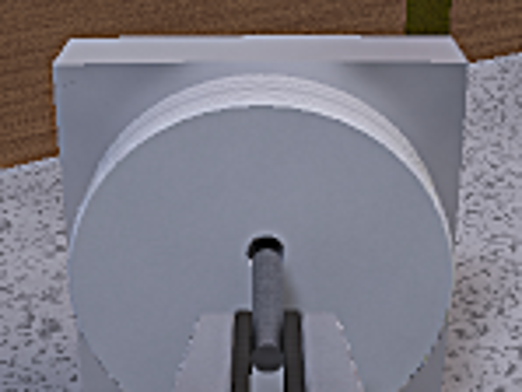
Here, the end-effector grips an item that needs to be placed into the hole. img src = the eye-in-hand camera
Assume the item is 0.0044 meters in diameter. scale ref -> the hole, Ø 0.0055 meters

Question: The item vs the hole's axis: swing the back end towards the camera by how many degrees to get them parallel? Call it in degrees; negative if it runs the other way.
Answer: 0
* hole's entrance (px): (265, 253)
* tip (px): (267, 261)
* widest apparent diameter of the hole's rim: 36 px
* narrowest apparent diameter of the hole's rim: 32 px
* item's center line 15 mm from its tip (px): (267, 310)
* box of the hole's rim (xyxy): [248, 237, 283, 269]
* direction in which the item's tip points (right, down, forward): [0.00, -0.42, 0.91]
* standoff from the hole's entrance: 1.7 mm
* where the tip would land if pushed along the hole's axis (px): (267, 256)
